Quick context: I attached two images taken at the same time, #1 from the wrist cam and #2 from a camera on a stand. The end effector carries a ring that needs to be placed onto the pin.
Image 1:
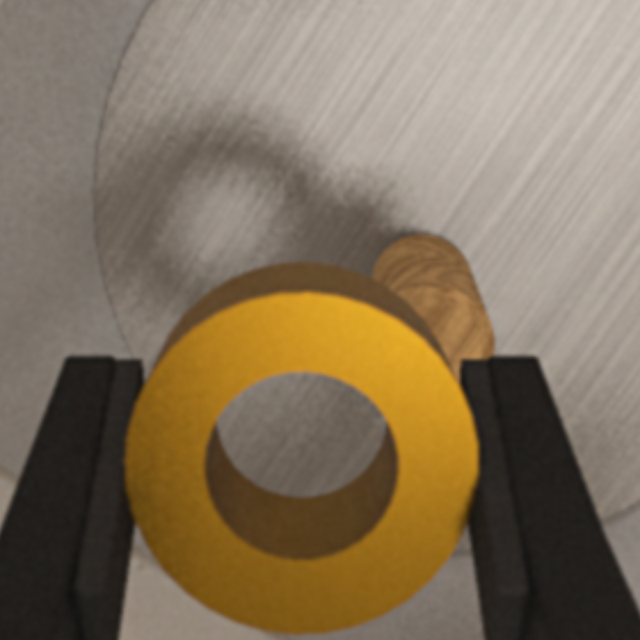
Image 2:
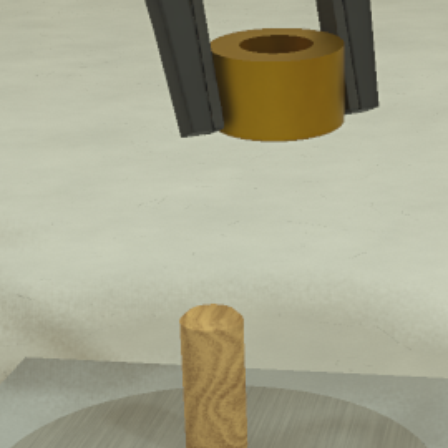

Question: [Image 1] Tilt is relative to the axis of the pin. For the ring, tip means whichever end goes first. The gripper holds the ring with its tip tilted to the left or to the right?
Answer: The tip is tilted to the left.
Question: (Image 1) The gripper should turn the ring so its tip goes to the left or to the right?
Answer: So the tip goes to the right.
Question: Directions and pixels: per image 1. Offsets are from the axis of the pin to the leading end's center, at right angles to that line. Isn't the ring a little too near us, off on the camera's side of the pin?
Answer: Yes
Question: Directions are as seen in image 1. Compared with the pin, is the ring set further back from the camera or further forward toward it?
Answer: Further forward
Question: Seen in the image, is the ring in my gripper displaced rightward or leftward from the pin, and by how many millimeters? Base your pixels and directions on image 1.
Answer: Leftward, 14 mm
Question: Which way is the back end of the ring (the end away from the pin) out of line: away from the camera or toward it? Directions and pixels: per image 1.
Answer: Toward it
